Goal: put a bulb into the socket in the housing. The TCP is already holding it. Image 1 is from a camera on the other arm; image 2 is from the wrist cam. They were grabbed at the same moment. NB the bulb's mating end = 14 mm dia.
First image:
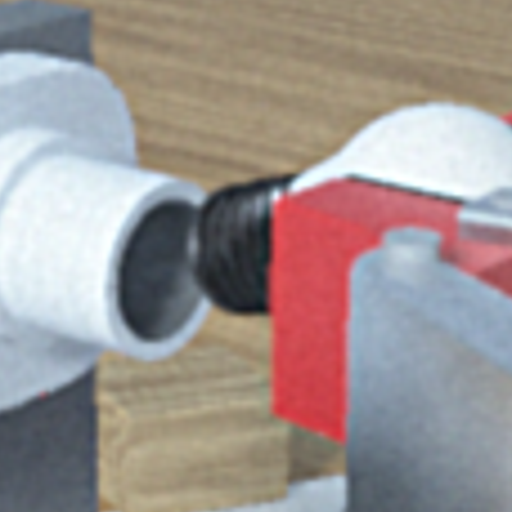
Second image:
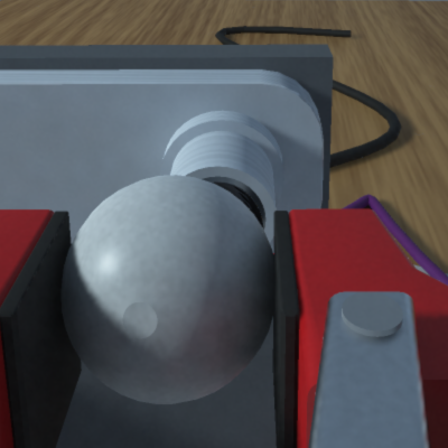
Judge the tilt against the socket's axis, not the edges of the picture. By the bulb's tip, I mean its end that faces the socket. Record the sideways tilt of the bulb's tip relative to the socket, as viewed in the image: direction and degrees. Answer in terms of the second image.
Right, 9°
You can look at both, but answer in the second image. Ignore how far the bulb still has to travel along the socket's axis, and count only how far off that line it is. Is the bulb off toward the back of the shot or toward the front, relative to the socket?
Toward the front
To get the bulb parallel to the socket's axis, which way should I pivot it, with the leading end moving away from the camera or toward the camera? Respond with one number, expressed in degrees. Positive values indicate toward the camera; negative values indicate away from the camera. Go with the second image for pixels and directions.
18
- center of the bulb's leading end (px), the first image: (236, 250)
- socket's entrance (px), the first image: (164, 270)
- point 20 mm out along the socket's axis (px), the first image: (320, 311)
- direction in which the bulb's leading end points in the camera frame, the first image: [-0.69, 0.04, 0.73]
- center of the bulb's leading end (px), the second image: (219, 226)
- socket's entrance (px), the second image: (218, 219)
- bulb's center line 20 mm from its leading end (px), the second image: (189, 261)
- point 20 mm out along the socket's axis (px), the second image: (211, 295)
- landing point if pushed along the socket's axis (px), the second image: (221, 198)
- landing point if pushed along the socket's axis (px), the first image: (168, 233)
